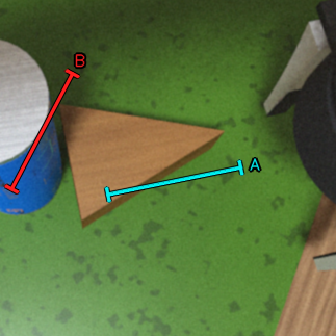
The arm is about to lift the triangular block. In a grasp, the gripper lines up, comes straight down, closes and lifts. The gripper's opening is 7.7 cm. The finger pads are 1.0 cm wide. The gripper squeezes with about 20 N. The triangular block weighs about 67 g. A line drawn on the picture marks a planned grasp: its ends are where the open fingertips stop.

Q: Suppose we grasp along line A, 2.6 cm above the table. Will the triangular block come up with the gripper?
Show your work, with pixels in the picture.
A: Open fingertips: [107, 194] and [240, 167]
Way in: a finger hits the triangular block at [106, 181].
Answer: No
